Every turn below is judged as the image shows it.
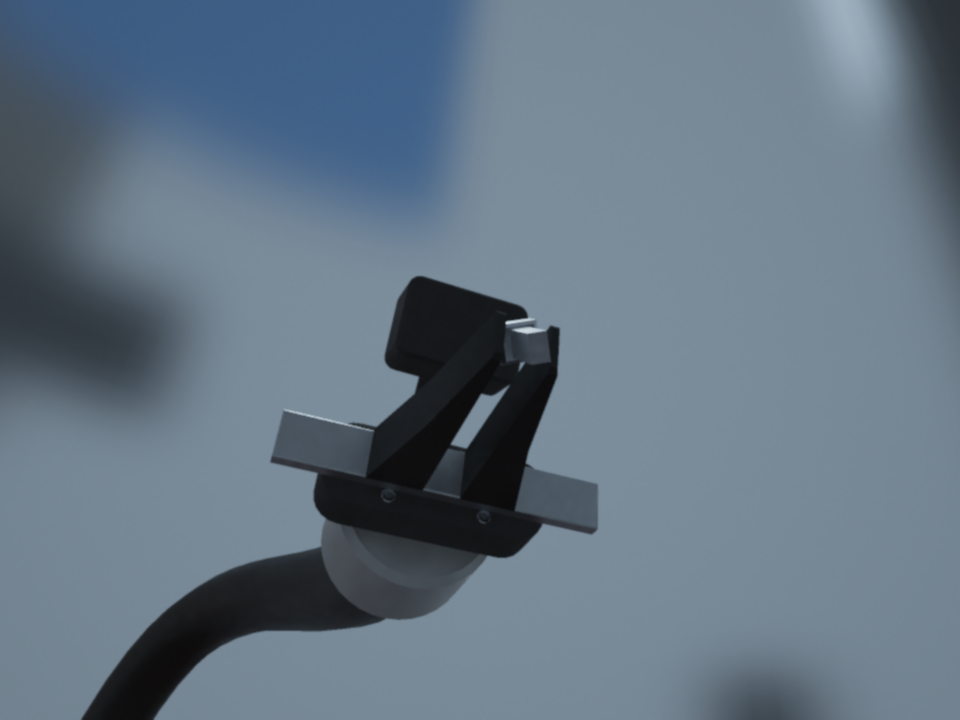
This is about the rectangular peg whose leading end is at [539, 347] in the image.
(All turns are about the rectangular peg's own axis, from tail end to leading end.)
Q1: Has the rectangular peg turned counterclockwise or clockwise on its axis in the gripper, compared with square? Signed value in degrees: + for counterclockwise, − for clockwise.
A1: 23
